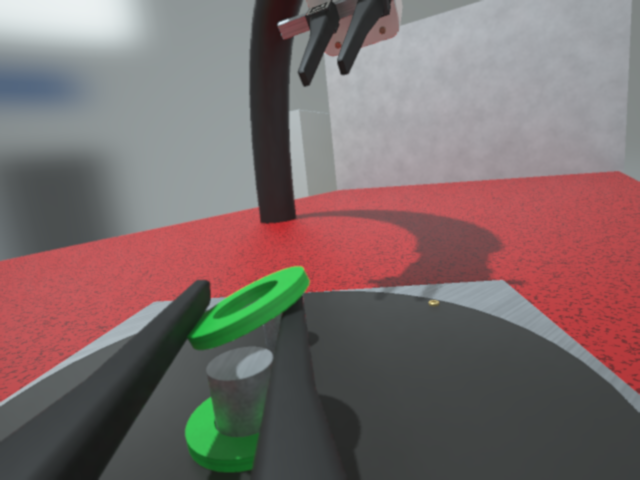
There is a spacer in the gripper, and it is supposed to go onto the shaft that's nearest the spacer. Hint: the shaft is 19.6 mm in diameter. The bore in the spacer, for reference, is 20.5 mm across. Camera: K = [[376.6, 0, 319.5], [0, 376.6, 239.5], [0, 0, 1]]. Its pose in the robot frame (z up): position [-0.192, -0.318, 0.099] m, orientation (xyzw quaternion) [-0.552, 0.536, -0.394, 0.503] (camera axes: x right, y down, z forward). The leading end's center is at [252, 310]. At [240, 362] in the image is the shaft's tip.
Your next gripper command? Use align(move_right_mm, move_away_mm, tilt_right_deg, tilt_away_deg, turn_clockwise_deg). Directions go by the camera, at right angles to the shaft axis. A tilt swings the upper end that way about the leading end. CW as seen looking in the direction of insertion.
align(-5.7, 3.7, 20, -6, 0)

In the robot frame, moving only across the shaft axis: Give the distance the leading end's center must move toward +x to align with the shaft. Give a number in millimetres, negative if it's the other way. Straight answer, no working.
1.4

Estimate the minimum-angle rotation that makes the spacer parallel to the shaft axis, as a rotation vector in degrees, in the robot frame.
[21, 1, 0]

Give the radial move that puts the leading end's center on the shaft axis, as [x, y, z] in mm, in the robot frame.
[1.4, 6.7, 0.0]

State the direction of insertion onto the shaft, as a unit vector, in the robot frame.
[0.00, 0.00, -1.00]
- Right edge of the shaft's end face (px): [272, 355]
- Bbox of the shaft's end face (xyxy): [206, 346, 272, 380]
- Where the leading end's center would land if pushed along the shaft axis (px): [260, 363]
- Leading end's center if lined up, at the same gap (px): [232, 310]
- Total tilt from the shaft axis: 21°
